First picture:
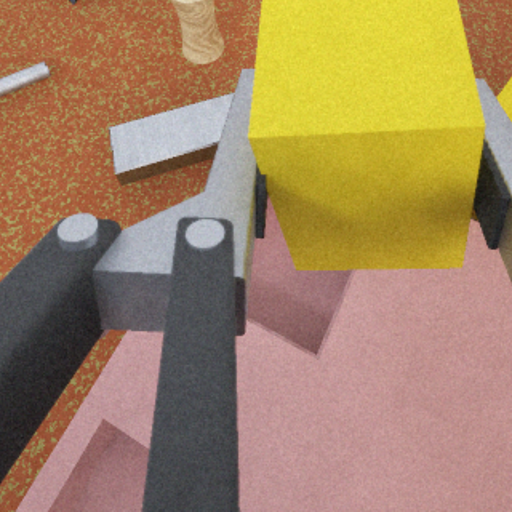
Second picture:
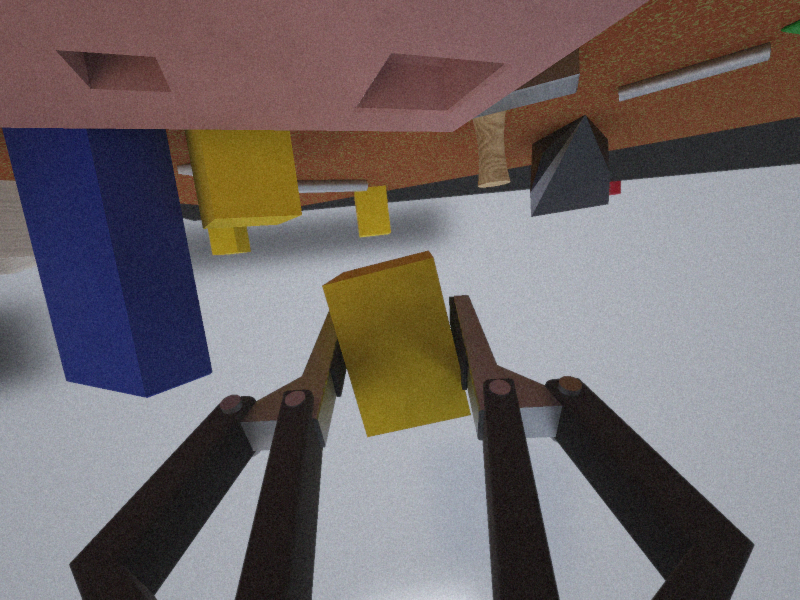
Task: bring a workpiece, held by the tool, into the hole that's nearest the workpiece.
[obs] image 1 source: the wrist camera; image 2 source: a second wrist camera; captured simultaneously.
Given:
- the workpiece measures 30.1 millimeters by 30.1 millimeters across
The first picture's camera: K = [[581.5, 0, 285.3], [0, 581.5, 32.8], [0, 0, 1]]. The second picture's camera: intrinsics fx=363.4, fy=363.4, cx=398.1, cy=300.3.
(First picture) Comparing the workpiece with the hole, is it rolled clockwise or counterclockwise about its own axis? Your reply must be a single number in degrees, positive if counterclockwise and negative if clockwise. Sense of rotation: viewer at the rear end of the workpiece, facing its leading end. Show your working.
Across its leading end, its midline runs from (298, 196) to (449, 191)
Matched to the hole, that would run from (305, 169) to (447, 221)
So it's rolled about 25° counterclockwise
Final answer: 25
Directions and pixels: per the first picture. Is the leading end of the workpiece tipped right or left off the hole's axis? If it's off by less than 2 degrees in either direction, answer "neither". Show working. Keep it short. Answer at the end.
Leading end at (372, 193)
30 mm back along its center line: (364, 105)
If it were straight, that would be at (390, 113)
The difference has a component of 25.9 px left
At about 6.22 px/mm, that's 25.9 / 6.22 = 4.2 mm
Its rear end leans asin(4.2 / 30) = 8° that way, so its leading end points right
Final answer: right
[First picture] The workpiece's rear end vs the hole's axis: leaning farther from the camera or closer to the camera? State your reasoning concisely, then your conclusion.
Leading end at (372, 193)
30 mm back along its center line: (364, 105)
If it were straight, that would be at (390, 113)
The difference has a component of 6.5 px farther from the camera
At about 5.2 px/mm, that's 6.5 / 5.2 = 1.2 mm
Its rear end leans asin(1.2 / 30) = 2° that way, so its leading end points closer to the camera
Final answer: farther
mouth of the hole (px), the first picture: (287, 264)
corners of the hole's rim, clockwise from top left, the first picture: (263, 189), (365, 237), (316, 354), (205, 292)
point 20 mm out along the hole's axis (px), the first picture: (285, 235)
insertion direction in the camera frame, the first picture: [0.02, 0.64, 0.76]
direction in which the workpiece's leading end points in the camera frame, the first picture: [0.15, 0.68, 0.72]
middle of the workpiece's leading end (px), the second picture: (381, 265)
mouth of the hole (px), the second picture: (425, 90)
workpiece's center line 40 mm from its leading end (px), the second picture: (414, 387)
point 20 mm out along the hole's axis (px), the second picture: (432, 163)
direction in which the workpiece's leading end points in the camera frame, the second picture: [-0.25, -0.95, -0.18]
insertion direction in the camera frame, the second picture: [-0.11, -0.98, -0.14]
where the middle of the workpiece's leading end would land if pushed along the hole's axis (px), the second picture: (361, 97)
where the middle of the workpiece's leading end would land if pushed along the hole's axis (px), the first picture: (355, 272)
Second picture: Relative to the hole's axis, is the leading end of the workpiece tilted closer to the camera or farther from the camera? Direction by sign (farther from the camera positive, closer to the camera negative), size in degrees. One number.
-3
